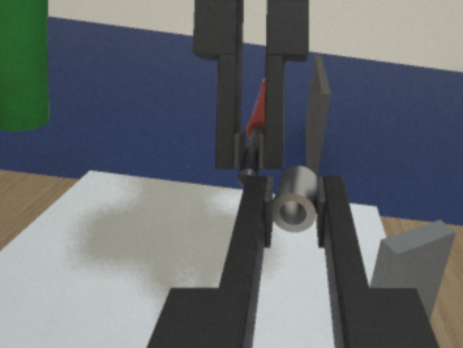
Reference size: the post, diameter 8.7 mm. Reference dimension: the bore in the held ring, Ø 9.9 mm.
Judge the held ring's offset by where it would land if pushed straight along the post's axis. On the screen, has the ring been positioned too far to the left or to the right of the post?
It has been positioned too far to the right.

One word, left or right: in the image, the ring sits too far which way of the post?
right

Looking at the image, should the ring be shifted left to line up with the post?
Yes

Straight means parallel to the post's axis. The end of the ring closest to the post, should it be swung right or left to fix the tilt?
It should be swung left.

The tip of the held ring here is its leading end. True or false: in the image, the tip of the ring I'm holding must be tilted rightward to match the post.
False

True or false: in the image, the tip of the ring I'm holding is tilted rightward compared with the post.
True
